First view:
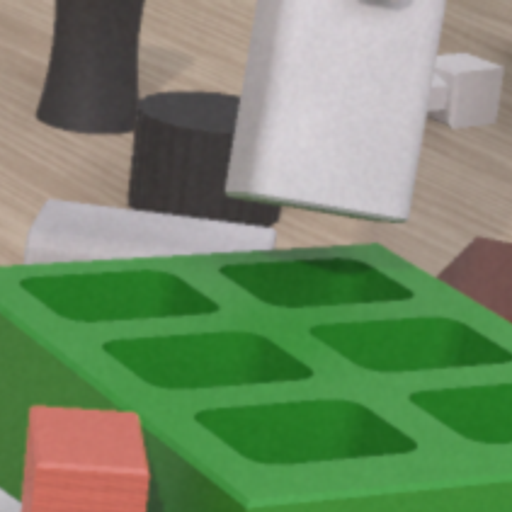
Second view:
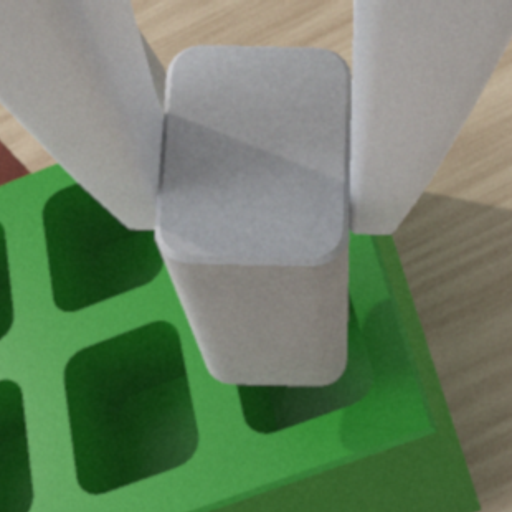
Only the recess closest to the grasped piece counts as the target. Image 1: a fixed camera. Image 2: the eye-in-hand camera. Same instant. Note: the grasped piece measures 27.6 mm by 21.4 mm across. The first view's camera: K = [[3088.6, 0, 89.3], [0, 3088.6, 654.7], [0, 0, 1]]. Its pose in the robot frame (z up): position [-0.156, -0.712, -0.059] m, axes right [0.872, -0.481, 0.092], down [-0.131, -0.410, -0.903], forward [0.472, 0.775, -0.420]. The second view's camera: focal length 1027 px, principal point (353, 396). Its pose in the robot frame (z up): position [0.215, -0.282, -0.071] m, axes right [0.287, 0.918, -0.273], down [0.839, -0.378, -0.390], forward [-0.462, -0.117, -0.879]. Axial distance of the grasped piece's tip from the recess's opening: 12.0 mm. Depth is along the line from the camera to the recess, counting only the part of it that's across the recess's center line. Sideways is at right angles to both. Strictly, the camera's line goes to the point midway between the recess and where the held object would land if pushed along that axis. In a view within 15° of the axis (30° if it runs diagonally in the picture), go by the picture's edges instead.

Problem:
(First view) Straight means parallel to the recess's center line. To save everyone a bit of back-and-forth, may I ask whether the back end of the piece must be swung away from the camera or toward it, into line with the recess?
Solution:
Toward
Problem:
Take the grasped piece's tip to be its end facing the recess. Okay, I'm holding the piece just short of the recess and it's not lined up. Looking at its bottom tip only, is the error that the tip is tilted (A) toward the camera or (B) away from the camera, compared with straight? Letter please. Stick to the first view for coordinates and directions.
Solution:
A
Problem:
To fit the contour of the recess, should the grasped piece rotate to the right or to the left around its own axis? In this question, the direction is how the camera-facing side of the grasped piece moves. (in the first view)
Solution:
Right
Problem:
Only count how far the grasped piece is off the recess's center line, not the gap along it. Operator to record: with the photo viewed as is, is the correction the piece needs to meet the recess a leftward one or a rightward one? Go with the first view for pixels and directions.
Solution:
Rightward
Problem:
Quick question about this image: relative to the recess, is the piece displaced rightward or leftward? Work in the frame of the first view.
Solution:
It's displaced leftward.
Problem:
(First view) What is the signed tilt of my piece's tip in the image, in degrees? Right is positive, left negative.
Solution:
-2°
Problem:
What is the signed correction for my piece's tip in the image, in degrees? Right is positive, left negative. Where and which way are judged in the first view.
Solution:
2°
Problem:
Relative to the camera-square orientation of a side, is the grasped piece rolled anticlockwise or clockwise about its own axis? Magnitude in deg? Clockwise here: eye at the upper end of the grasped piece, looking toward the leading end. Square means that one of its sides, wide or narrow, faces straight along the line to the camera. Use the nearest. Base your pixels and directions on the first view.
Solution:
Anticlockwise, 16°
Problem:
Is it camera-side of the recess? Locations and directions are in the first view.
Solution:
No.
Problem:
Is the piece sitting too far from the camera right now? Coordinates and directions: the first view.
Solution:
Yes
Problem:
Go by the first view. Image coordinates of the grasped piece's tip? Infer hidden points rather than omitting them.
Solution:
(315, 209)
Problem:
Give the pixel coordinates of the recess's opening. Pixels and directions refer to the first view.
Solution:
(316, 282)
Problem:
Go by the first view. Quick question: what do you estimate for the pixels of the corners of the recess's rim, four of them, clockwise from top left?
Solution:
(208, 265), (356, 256), (425, 298), (273, 309)
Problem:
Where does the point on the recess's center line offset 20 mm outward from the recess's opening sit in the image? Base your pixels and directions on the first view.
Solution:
(331, 165)
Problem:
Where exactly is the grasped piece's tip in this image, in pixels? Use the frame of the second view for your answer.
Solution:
(278, 301)
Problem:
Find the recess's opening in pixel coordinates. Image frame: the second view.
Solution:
(294, 343)
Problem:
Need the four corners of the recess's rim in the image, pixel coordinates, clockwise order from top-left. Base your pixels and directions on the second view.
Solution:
(216, 296), (337, 251), (379, 395), (248, 442)
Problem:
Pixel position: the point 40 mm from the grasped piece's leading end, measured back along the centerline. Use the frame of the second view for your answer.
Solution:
(259, 176)
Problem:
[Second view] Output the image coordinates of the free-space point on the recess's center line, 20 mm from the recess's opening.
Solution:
(250, 285)
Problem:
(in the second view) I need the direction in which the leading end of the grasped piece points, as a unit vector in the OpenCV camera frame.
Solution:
[-0.01, 0.28, 0.96]
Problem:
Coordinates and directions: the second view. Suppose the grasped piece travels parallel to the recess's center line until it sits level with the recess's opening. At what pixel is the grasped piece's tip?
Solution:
(303, 335)
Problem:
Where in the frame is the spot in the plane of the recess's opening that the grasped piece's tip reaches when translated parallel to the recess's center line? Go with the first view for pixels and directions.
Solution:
(306, 279)
